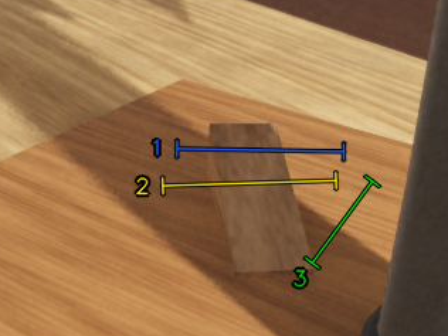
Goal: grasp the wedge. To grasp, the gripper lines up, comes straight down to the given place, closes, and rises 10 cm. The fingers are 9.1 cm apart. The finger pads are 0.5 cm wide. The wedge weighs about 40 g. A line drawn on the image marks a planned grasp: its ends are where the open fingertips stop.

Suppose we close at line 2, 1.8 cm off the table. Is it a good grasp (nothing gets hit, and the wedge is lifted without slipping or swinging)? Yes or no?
Yes
